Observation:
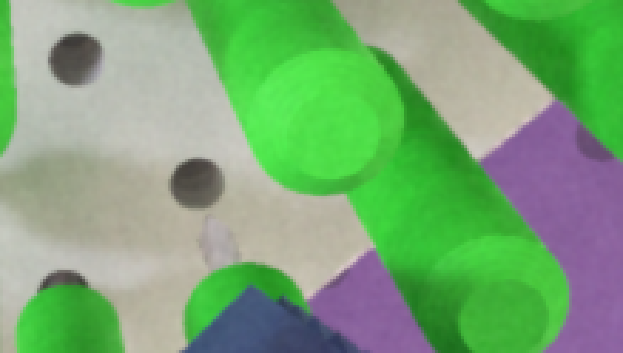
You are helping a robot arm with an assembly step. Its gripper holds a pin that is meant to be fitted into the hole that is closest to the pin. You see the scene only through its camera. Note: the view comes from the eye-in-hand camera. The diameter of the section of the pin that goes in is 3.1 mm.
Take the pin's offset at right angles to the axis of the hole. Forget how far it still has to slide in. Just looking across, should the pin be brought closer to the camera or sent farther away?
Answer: farther away

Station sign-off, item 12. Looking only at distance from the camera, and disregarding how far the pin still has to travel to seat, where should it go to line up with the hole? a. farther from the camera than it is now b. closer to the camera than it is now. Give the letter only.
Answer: a
